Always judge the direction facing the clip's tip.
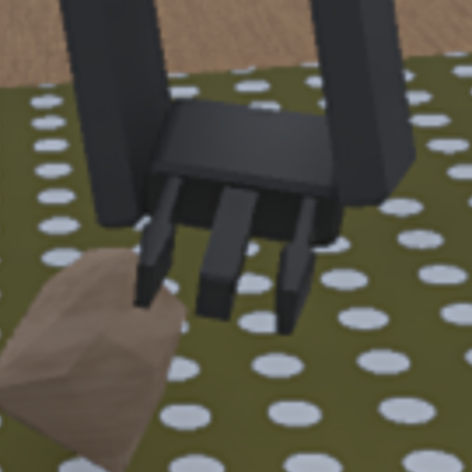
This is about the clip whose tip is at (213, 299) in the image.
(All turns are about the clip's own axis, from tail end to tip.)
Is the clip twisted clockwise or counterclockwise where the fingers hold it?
Clockwise
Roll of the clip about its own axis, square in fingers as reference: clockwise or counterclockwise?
Clockwise
